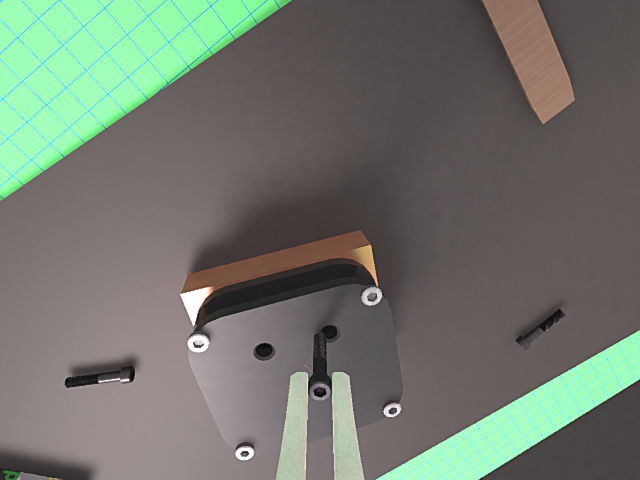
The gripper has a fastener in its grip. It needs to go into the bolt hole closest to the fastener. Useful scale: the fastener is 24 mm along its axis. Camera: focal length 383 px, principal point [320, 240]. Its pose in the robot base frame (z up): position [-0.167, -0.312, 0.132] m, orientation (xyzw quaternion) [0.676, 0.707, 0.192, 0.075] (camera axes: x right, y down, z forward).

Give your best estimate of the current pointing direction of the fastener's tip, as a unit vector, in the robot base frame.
[0.03, 0.16, -0.99]
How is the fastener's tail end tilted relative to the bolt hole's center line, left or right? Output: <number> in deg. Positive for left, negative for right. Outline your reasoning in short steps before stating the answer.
Tip at [320, 337]
20 mm back along its center line: [320, 381]
If it were straight, that would be at [331, 383]
The difference has a component of 10.8 px left
At about 3.85 px/mm, that's 10.8 / 3.85 = 2.8 mm
Its tail end leans asin(2.8 / 20) = 8° that way, so its tip points right
Answer: 8
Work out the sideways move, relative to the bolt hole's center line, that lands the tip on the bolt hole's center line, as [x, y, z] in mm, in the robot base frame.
[-0.6, 3.3, 0.0]
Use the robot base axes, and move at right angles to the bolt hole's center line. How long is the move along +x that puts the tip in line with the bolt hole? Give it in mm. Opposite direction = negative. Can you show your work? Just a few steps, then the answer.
Move right ≈ 3.3 mm, along [-0.30, 0.95, 0.00]
Move to the far side ≈ 0.4 mm, along [0.95, 0.30, 0.00]
x: 3.3 × -0.3 + 0.4 × 0.95 = -0.6 mm
Answer: -0.6
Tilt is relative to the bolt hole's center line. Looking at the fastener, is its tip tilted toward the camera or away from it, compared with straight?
away
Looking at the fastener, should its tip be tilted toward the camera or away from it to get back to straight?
toward
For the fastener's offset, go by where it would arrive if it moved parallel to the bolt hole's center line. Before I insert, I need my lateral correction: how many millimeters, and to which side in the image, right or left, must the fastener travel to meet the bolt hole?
3.3 mm, right
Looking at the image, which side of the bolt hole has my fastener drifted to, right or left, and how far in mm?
Left, 3.3 mm
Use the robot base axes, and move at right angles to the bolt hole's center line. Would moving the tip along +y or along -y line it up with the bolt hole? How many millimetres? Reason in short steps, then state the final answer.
Move right ≈ 3.3 mm, along [-0.30, 0.95, 0.00]
Move to the far side ≈ 0.4 mm, along [0.95, 0.30, 0.00]
y: 3.3 × 0.95 + 0.4 × 0.3 = 3.3 mm
Answer: 3.3 mm +y
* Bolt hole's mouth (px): [329, 333]
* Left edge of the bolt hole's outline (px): [321, 336]
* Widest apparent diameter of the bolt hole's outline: 17 px
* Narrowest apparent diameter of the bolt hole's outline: 14 px
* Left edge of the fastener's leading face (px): [313, 338]
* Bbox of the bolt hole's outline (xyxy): [321, 326, 338, 340]
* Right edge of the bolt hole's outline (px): [338, 331]
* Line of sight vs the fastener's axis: 34 degrees
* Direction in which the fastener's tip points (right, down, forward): [0.00, -0.34, 0.94]
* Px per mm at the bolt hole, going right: 3.2
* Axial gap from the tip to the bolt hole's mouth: 0.9 mm
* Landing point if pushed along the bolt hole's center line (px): [319, 335]
